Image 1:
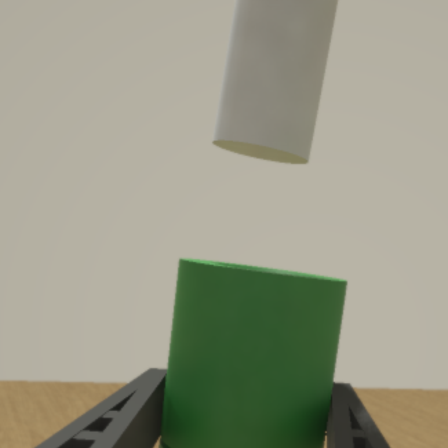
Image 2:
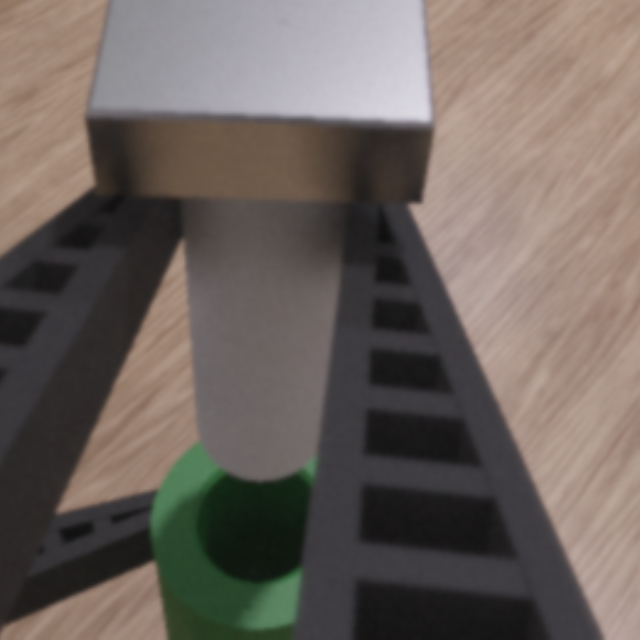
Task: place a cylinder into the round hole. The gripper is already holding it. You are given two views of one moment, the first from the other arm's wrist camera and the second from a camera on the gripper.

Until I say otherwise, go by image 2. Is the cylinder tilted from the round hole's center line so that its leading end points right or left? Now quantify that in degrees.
1° left

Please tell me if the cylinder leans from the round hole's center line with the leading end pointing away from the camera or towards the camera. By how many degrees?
3° away

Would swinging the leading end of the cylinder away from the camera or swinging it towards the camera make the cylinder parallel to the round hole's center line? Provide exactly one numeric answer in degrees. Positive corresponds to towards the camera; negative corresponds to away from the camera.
+3

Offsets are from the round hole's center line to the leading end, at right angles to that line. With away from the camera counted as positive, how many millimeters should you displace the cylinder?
-4.1 mm

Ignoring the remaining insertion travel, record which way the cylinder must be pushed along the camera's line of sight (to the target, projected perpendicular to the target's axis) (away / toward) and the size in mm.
Toward, 4.1 mm
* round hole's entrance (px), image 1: (264, 269)
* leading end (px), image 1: (260, 152)
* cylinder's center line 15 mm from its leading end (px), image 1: (274, 73)
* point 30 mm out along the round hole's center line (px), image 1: (284, 112)
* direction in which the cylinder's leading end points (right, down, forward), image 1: [-0.19, 0.97, 0.13]
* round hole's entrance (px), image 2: (259, 517)
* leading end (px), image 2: (263, 416)
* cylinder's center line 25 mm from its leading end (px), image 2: (264, 321)
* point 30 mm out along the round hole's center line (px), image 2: (258, 413)
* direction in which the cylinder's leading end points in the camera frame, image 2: [-0.07, 0.70, 0.71]
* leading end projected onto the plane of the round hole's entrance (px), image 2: (264, 492)
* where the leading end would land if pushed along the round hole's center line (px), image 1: (246, 266)

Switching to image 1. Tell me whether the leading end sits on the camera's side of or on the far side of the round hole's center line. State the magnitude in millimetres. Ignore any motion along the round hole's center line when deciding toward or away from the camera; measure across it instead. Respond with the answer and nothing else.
2.2 mm to the far side

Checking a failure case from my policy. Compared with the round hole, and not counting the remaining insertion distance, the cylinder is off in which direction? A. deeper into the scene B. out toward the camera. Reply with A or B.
A

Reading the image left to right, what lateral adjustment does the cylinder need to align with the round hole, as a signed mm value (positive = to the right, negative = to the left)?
+3.5 mm

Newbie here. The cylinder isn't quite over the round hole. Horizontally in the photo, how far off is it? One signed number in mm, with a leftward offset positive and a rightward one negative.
+3.5 mm
